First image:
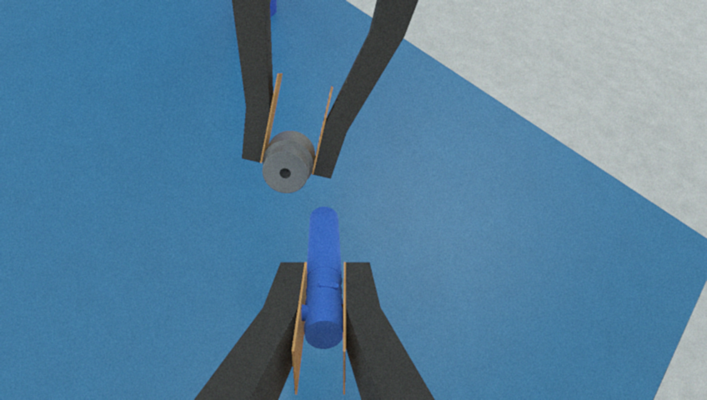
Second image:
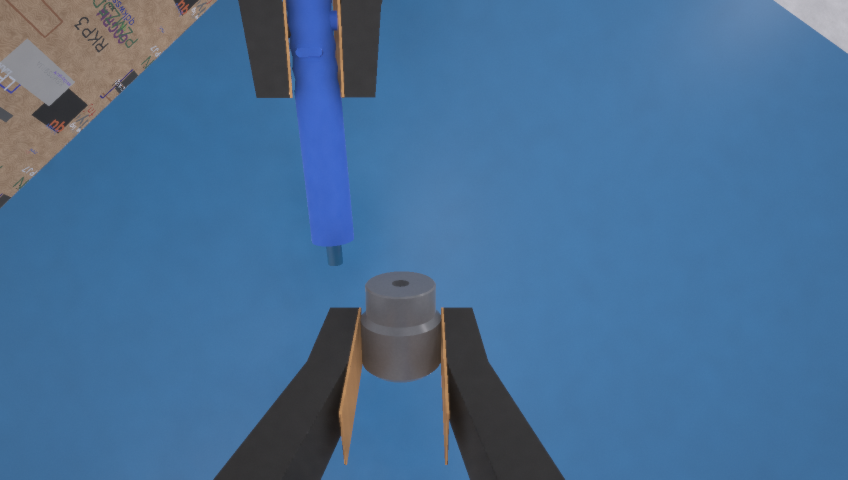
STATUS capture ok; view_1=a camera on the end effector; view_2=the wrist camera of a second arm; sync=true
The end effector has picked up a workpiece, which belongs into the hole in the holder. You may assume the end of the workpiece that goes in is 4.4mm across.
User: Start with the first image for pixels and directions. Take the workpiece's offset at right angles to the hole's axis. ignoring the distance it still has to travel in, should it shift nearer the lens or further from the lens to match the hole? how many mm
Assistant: nearer the lens, 13 mm

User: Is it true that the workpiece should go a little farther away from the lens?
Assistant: No

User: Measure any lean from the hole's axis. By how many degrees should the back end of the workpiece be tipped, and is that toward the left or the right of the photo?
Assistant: 3°, toward the left.
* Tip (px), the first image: [324, 210]
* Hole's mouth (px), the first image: [285, 173]
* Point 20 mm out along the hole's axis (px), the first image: [278, 195]
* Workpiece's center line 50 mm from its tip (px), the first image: [324, 285]
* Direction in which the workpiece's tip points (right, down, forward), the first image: [-0.06, -0.46, 0.89]
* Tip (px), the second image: [335, 263]
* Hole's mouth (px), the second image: [400, 283]
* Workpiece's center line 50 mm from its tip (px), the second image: [316, 80]
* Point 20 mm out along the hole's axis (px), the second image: [399, 209]
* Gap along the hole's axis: 1 mm
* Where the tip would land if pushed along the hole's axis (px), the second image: [335, 266]
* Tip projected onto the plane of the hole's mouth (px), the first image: [324, 209]

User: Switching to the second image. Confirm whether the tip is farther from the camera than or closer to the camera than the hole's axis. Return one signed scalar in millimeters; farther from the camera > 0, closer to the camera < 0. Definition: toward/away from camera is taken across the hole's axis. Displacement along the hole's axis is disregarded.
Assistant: 15

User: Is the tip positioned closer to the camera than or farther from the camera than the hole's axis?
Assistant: Farther

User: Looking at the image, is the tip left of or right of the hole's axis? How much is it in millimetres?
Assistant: Left, 17 mm

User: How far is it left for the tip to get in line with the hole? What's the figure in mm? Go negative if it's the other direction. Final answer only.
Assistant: -17

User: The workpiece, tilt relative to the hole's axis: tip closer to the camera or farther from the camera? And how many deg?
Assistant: 0°
